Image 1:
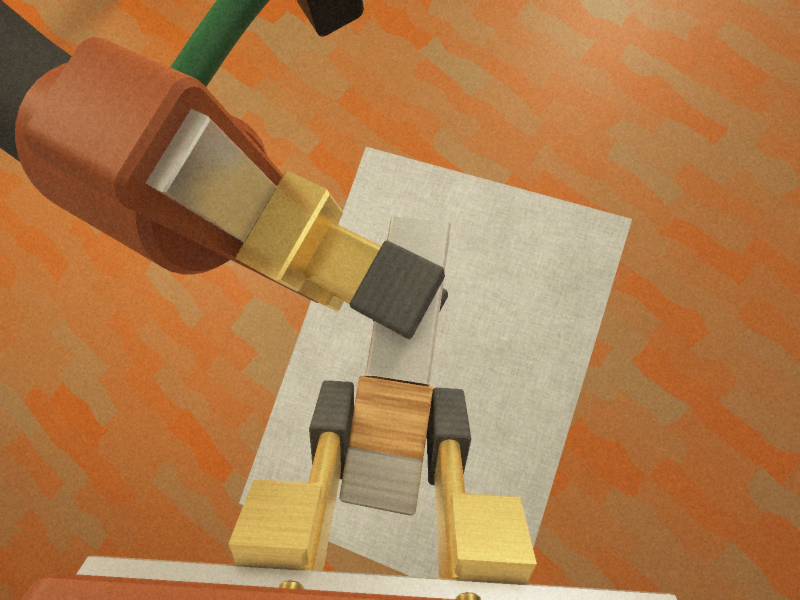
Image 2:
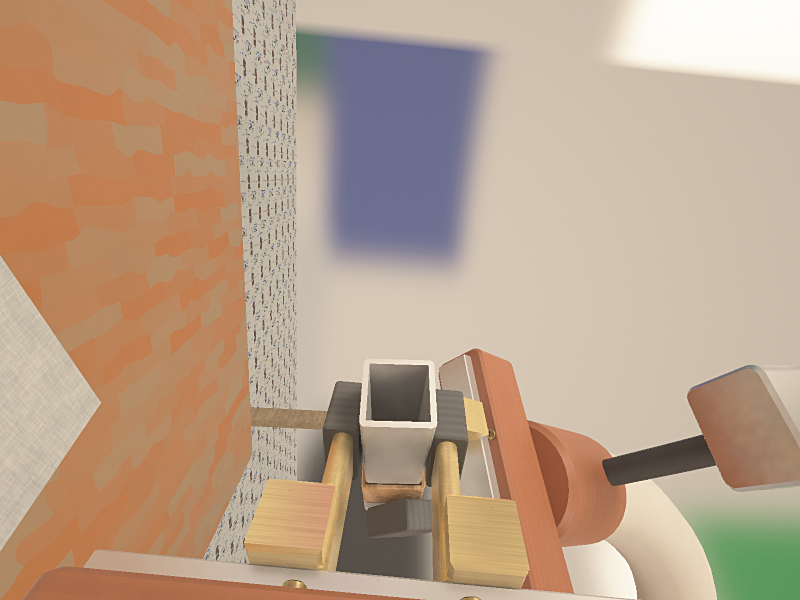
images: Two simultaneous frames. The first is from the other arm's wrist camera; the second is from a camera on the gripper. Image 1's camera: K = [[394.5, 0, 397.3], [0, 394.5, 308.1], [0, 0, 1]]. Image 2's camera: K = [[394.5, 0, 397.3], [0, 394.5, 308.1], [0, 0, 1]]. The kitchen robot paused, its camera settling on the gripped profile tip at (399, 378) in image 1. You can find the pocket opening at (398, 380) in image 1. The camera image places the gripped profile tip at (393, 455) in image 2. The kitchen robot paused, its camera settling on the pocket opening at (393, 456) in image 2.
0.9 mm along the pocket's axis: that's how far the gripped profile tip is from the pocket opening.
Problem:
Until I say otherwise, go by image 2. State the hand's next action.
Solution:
It's lined up and straight, so push it straight in.

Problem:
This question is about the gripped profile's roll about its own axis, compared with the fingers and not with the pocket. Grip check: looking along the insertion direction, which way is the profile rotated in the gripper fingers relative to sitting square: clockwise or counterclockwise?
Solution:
Counterclockwise

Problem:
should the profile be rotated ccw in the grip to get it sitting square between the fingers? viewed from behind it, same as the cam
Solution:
no
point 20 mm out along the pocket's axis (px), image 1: (407, 321)
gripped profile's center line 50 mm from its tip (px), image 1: (420, 234)
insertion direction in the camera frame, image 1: [-0.15, 0.98, -0.14]
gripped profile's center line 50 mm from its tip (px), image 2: (398, 394)
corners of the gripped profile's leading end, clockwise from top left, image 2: (368, 428), (419, 429), (421, 484), (365, 482)
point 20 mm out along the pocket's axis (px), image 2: (395, 436)
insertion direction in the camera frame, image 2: [-0.03, 0.62, 0.78]
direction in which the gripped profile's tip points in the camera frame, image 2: [-0.03, 0.62, 0.78]
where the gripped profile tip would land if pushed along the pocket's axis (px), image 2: (393, 455)
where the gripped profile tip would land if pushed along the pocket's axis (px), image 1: (398, 380)
